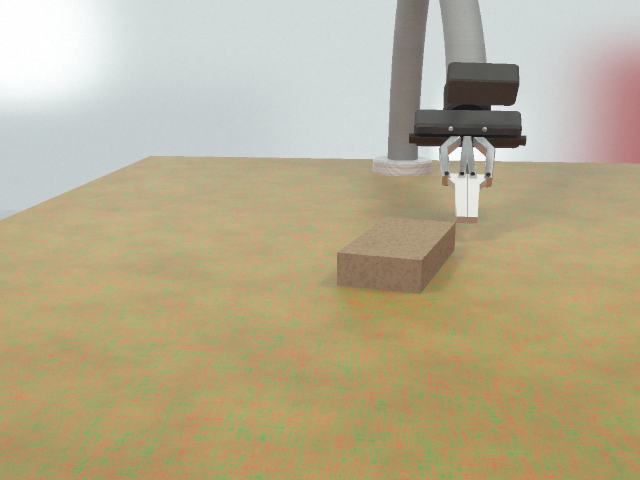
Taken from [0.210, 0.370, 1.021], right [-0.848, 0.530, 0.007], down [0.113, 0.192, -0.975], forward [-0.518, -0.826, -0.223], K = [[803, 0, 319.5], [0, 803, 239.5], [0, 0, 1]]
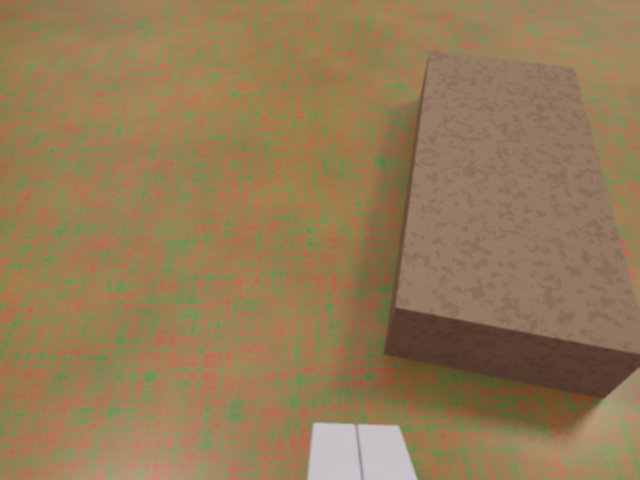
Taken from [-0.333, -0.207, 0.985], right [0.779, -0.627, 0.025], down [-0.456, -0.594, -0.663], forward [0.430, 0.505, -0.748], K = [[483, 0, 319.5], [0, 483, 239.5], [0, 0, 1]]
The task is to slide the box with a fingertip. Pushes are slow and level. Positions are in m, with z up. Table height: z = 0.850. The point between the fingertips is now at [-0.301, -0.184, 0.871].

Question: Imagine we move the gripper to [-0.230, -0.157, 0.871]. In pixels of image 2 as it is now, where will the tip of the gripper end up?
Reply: [465, 234]

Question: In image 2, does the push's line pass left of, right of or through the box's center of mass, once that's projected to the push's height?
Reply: Through it

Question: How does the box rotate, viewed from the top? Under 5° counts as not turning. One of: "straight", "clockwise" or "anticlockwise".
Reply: straight
